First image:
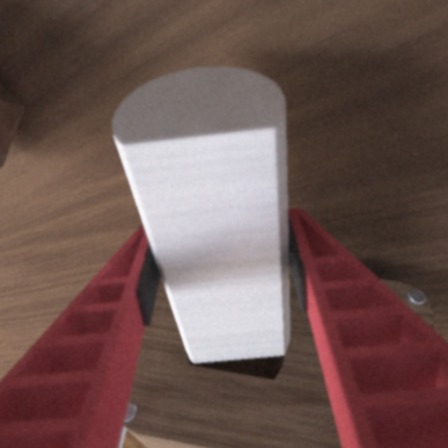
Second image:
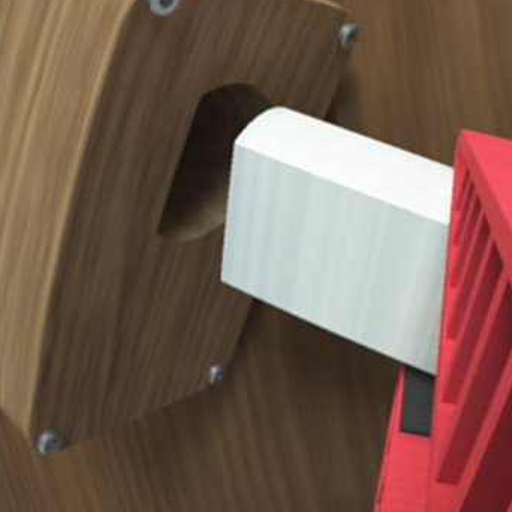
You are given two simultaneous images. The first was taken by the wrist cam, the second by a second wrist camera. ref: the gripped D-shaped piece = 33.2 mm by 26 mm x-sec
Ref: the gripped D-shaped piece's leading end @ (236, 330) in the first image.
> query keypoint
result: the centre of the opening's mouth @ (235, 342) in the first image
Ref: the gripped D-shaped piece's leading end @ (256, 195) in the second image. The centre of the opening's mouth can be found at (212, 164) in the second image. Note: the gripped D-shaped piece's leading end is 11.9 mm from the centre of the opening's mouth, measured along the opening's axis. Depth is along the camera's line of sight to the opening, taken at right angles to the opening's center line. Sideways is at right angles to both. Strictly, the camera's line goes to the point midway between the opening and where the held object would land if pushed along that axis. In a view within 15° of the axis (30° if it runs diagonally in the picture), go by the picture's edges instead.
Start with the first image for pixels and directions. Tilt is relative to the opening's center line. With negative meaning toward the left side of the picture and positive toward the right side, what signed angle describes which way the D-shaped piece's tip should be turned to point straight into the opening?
-7°
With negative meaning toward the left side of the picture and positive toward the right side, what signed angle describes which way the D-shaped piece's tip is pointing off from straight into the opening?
+7°
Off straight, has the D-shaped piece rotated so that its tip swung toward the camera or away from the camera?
Toward the camera
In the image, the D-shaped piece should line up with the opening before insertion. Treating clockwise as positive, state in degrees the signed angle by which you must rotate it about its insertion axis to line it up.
+13°
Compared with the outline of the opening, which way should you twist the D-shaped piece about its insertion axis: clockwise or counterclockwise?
Twist it clockwise.
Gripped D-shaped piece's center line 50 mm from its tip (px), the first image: (217, 220)
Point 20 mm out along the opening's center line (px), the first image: (236, 321)
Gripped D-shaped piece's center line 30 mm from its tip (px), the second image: (407, 257)
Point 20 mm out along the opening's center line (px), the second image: (288, 218)
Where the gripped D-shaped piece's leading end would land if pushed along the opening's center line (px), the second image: (213, 164)
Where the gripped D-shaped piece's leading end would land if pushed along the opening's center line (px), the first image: (236, 342)
